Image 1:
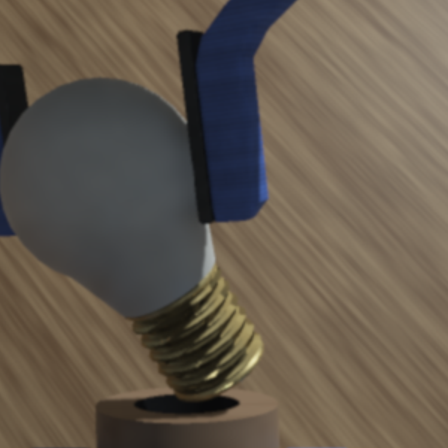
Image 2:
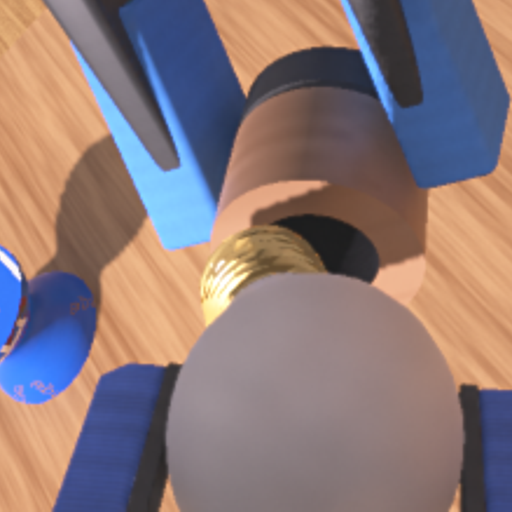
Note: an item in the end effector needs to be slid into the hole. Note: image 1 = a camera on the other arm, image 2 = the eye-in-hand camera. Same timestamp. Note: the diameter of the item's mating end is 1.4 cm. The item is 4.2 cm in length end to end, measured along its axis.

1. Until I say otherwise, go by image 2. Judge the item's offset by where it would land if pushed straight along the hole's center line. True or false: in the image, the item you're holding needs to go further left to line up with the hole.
False
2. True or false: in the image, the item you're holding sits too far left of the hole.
True
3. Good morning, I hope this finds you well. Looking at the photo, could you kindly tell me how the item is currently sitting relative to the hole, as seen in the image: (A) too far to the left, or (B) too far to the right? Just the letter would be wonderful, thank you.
A
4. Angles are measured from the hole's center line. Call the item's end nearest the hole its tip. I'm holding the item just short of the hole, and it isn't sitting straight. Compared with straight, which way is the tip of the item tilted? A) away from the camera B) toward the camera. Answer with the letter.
A
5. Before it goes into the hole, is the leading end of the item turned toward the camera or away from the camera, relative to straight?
away
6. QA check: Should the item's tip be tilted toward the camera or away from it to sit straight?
The tip should be tilted 31° toward the camera.
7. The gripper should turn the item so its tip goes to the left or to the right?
So the tip goes to the right.
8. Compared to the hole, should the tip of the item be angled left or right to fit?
Right.
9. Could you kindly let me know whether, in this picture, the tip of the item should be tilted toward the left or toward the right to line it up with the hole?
The tip should be tilted toward the right.
